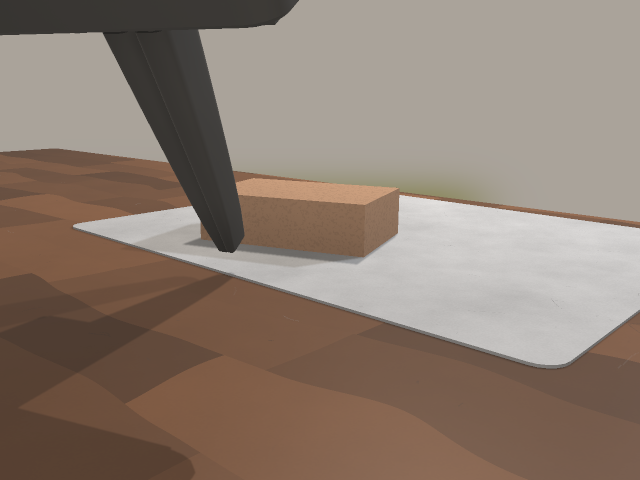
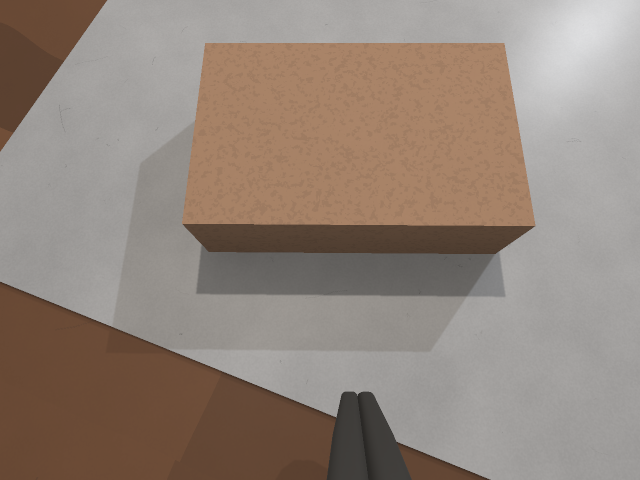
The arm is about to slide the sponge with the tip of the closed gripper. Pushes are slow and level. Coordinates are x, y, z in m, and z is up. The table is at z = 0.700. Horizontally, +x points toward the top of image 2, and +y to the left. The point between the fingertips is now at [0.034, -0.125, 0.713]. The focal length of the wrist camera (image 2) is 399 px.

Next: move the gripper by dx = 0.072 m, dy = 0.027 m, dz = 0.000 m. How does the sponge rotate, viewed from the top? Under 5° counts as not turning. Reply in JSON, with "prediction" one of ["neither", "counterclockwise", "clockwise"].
{"prediction": "clockwise"}

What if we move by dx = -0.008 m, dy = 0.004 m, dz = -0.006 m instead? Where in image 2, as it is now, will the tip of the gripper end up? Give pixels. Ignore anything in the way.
[342, 436]
